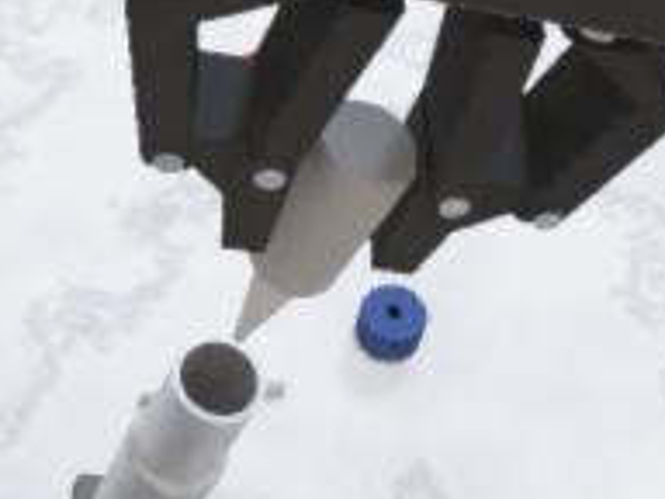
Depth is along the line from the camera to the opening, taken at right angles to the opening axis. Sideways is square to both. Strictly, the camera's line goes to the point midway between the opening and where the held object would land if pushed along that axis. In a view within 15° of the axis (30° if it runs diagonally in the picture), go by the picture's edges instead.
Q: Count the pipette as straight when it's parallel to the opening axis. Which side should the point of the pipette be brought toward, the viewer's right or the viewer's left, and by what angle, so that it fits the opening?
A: The viewer's right, 1.6°
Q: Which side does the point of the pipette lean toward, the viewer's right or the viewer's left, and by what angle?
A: The viewer's left, 1.6°
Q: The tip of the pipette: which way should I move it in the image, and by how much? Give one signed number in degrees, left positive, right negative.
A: -1.6°
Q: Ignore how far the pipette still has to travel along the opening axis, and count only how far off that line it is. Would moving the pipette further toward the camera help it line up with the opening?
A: Yes
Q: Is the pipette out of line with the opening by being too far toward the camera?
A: No
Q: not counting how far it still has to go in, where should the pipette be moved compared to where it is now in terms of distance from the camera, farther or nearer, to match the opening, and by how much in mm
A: nearer, 2.1 mm
